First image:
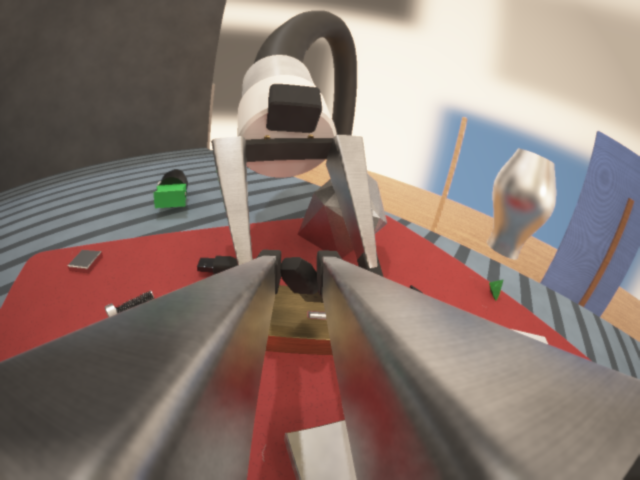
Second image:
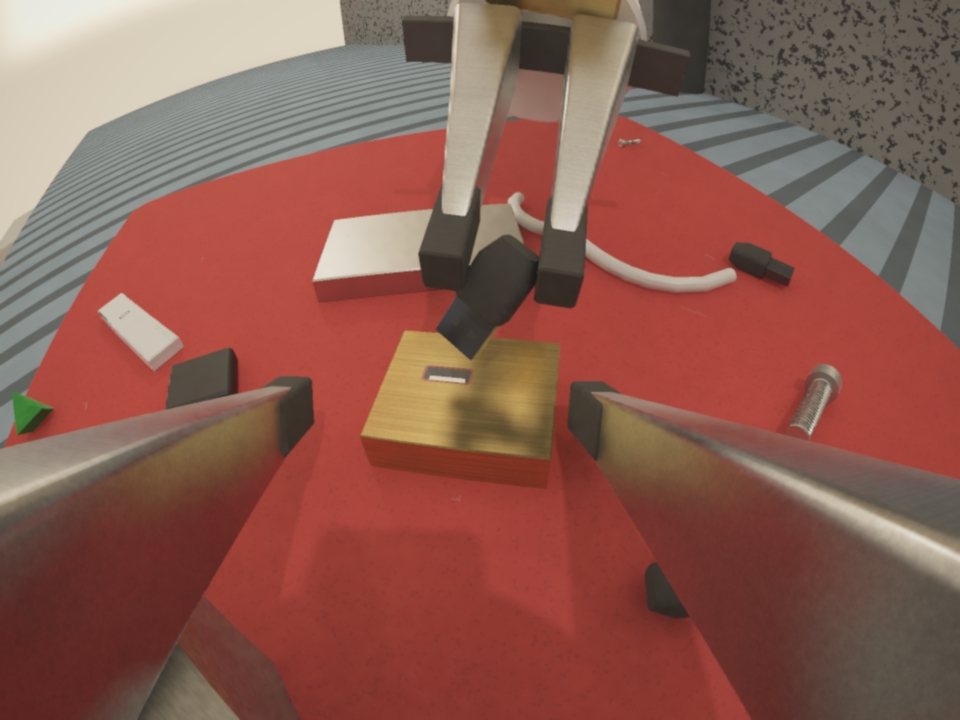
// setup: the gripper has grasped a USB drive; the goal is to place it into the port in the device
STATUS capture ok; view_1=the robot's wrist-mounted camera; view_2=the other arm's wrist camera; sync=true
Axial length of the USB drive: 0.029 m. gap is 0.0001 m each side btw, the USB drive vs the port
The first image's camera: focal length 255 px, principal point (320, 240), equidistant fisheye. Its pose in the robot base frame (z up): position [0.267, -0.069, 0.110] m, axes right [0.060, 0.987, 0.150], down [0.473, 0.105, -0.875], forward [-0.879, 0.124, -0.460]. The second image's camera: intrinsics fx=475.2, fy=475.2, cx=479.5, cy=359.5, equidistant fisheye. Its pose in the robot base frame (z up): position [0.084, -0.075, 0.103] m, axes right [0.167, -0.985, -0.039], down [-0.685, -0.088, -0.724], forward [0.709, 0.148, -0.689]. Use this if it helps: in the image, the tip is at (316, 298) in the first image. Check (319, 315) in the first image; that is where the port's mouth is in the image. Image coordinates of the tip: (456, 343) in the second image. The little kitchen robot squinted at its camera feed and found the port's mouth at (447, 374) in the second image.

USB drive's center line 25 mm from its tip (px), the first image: (294, 269)
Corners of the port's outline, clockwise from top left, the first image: (308, 311), (330, 312), (331, 319), (308, 317)
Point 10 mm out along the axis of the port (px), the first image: (322, 301)
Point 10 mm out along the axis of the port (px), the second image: (444, 346)
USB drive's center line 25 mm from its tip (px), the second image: (510, 263)
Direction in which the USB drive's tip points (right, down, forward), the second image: [-0.51, 0.71, 0.49]
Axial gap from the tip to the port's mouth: 11.7 mm
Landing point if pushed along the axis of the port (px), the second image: (459, 375)
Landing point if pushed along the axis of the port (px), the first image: (313, 314)
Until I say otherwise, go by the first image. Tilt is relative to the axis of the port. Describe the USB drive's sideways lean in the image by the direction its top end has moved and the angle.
Left, 28°
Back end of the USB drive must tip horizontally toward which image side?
Right
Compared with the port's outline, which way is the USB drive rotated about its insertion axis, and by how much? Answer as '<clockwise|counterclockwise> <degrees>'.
clockwise 22
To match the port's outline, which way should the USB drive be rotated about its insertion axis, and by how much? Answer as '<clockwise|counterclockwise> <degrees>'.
counterclockwise 22
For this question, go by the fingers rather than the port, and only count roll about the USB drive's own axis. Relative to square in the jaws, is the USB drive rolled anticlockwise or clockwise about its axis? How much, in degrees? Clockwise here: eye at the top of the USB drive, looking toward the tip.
Clockwise, 20°
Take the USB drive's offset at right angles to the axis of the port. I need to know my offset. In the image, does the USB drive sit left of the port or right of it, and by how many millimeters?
Left of it, 3.3 mm
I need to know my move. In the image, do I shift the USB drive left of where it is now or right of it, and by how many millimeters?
Right of it, 3.3 mm
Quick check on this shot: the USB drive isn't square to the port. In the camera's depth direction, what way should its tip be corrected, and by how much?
Toward the camera, 21°
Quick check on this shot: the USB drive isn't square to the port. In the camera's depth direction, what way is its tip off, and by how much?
Away from the camera, 21°
